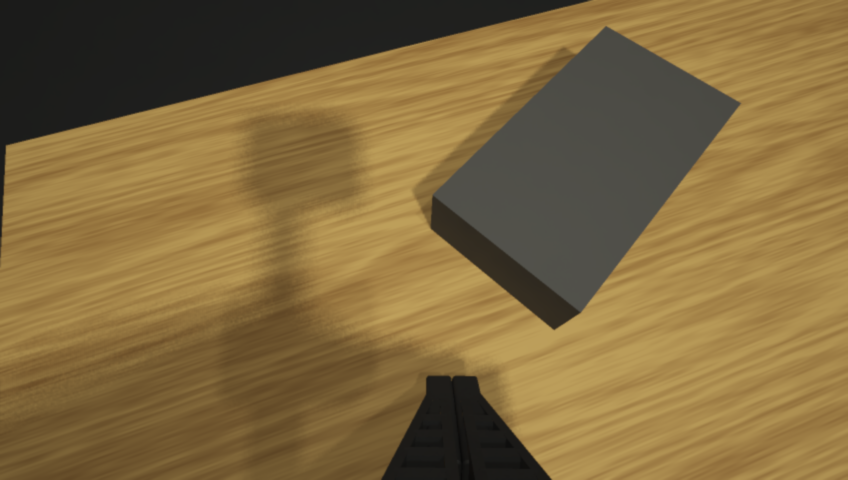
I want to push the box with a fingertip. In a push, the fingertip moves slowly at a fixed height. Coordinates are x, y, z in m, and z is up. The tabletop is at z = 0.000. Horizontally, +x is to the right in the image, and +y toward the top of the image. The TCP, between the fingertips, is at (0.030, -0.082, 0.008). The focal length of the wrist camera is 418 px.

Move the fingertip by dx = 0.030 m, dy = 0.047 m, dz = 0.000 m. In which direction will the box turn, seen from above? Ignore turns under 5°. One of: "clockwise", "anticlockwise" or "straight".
straight

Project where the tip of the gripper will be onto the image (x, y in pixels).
(531, 250)

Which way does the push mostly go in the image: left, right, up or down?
up

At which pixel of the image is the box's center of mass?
(581, 167)
